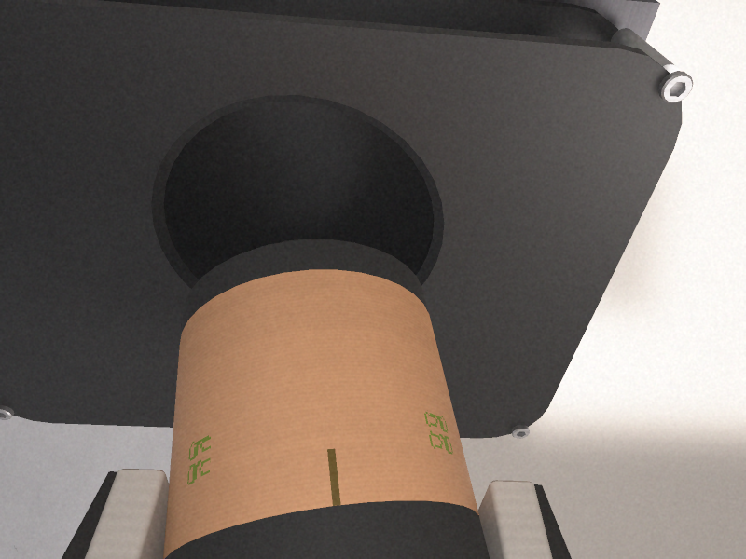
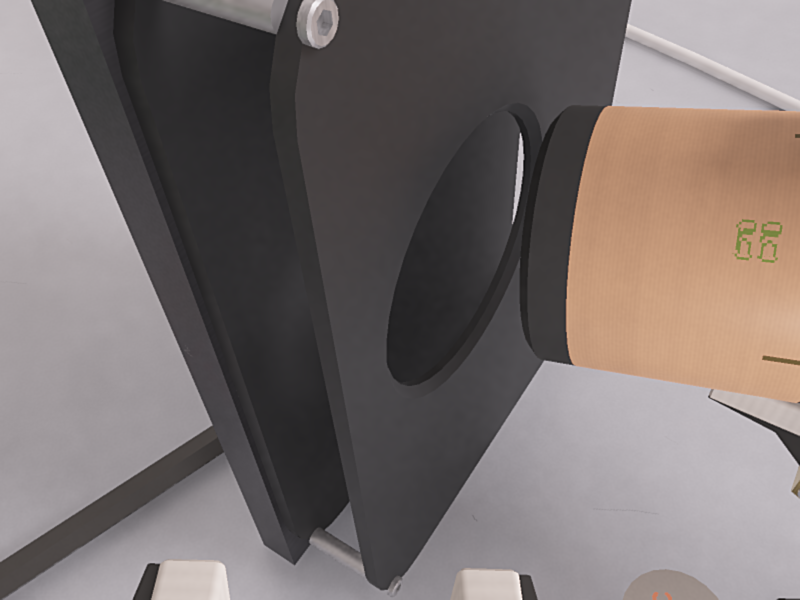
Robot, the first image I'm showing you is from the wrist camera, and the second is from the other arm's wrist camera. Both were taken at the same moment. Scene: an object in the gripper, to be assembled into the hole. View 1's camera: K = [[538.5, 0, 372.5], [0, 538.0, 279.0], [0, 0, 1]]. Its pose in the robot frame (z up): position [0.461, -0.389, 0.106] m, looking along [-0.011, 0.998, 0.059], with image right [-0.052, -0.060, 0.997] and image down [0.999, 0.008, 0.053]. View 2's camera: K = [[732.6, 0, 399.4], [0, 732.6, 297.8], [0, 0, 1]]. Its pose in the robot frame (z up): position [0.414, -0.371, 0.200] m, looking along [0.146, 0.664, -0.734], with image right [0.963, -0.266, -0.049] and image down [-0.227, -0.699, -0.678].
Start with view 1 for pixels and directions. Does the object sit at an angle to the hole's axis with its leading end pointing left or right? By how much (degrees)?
left, 10°
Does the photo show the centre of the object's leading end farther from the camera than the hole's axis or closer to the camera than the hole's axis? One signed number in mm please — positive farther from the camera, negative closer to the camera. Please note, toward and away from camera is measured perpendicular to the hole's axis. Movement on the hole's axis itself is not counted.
11.3
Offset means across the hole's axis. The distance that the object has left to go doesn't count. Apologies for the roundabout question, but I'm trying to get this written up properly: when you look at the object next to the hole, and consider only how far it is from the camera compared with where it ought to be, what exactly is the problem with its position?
It's too far from the camera
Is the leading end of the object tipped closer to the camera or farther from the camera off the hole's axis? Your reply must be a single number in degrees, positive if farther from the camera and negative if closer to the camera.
-11
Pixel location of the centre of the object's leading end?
(306, 310)
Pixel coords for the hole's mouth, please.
(300, 235)
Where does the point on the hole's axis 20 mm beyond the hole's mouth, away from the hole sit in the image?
(290, 298)
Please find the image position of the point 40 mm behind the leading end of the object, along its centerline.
(323, 503)
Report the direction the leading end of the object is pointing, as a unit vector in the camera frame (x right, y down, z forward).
[-0.15, -0.79, 0.59]
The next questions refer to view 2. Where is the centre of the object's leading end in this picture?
(551, 234)
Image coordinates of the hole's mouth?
(473, 257)
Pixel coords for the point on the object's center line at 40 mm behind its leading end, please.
(771, 256)
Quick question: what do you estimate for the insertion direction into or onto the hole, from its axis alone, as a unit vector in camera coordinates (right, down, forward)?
[-0.84, -0.37, 0.40]
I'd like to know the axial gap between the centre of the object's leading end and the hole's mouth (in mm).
11.3 mm
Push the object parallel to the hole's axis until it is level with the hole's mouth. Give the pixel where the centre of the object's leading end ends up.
(500, 215)
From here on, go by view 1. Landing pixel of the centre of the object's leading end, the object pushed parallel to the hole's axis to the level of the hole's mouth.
(310, 276)
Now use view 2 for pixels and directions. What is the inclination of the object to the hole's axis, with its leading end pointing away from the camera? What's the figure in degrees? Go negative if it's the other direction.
-2
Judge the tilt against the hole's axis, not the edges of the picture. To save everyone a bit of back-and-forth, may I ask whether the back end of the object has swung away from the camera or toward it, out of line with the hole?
Away
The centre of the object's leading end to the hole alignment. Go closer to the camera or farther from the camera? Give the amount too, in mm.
closer, 6.4 mm
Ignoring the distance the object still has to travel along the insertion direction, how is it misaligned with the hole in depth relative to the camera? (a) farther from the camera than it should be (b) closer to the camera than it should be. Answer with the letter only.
a
